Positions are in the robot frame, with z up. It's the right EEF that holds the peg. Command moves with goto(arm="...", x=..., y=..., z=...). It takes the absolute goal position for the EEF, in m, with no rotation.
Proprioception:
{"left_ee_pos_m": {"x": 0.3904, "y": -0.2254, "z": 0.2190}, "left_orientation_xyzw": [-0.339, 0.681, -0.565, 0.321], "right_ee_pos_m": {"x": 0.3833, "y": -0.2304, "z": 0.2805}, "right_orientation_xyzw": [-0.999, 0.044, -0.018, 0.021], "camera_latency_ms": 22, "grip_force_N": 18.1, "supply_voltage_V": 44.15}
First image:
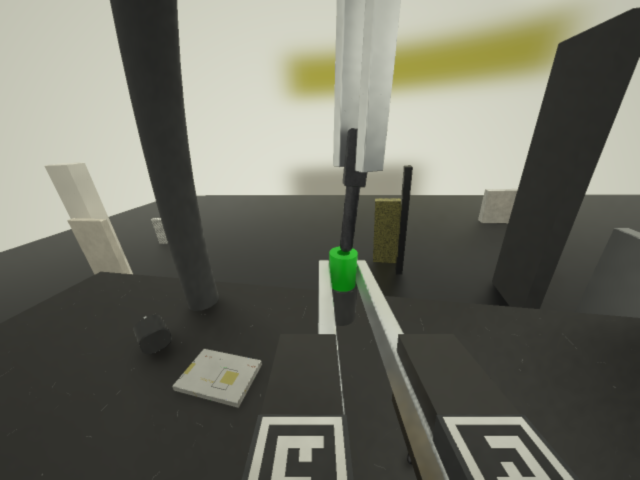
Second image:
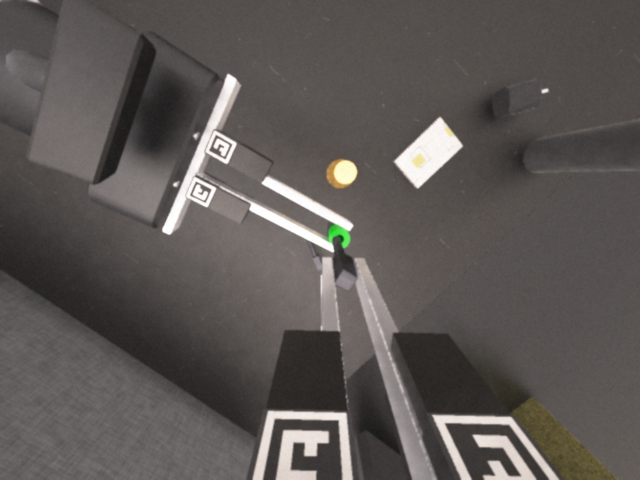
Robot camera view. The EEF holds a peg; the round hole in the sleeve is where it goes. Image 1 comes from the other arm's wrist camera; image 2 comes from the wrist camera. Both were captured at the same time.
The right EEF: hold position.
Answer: goto(arm="right", x=0.3833, y=-0.2304, z=0.2805)
